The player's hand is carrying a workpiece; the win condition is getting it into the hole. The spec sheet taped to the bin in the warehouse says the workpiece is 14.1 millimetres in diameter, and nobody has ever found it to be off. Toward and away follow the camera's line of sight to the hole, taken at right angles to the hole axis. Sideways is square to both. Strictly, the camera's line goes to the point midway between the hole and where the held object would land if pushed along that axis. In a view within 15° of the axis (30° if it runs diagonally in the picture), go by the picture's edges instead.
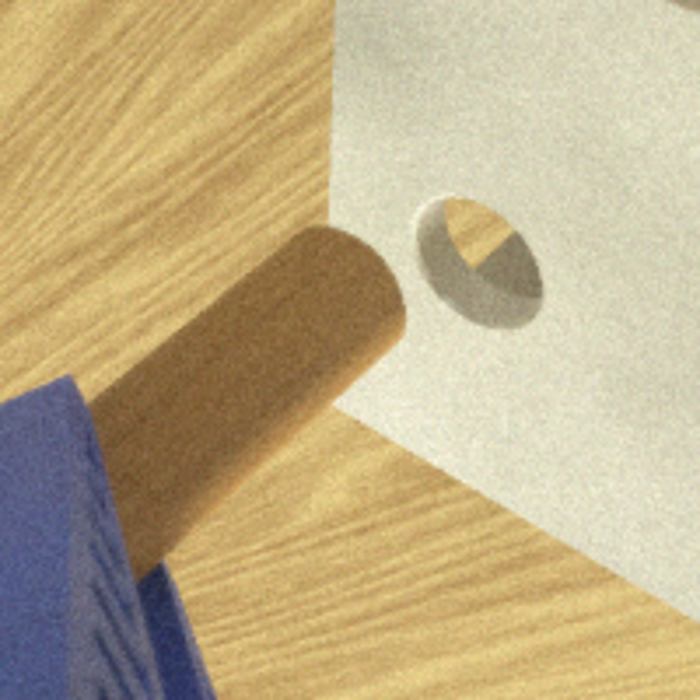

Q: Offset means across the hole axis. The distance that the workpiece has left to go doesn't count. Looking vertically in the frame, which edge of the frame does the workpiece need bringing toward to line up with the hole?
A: The bottom edge
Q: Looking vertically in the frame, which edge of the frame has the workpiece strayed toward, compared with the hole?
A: The top edge
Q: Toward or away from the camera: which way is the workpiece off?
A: Away from the camera
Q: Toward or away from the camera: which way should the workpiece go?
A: Toward the camera
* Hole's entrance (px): (474, 263)
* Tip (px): (354, 281)
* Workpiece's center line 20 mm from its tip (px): (220, 397)
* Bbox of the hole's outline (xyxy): [414, 199, 539, 325]
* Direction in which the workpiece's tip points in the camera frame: [0.69, -0.45, 0.57]
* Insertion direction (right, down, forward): [0.69, -0.45, 0.57]
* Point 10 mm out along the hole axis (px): (415, 317)
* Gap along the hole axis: 11.1 mm
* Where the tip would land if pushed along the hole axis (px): (421, 223)
